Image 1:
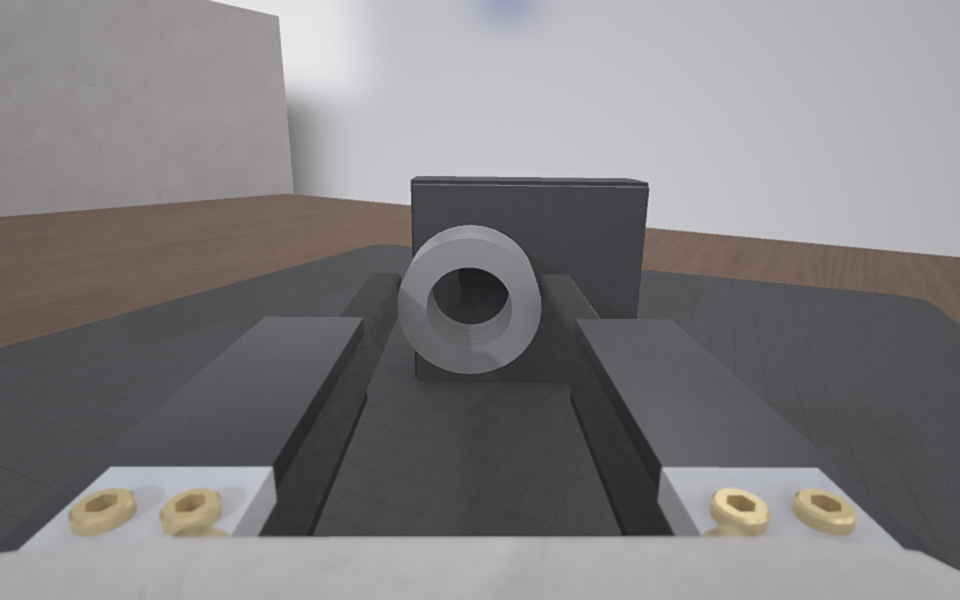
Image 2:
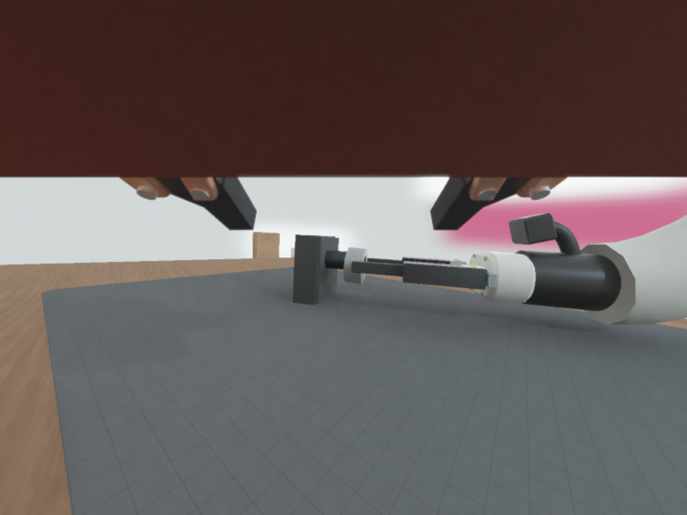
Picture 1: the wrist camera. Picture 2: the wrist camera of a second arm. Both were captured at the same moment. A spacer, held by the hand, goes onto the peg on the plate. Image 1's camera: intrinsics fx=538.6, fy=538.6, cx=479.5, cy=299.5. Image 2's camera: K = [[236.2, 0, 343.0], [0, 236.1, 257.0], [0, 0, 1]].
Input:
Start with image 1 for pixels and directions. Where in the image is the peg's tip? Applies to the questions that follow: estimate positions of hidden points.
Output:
(492, 274)

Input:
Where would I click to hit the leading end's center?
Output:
(470, 288)

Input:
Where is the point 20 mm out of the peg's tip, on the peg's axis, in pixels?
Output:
(495, 291)

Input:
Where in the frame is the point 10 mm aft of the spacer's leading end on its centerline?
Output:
(470, 298)

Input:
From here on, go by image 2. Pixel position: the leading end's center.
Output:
(347, 264)

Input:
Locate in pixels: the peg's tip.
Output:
(346, 260)

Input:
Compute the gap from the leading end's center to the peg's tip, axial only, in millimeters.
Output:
3.8

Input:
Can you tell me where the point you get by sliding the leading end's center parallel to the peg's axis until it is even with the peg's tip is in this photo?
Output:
(344, 264)

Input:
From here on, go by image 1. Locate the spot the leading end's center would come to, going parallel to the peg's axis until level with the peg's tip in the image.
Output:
(470, 285)

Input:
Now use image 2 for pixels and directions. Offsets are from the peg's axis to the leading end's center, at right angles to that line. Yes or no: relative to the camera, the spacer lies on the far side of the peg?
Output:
No

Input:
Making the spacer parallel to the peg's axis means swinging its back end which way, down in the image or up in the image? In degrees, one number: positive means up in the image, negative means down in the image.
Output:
2
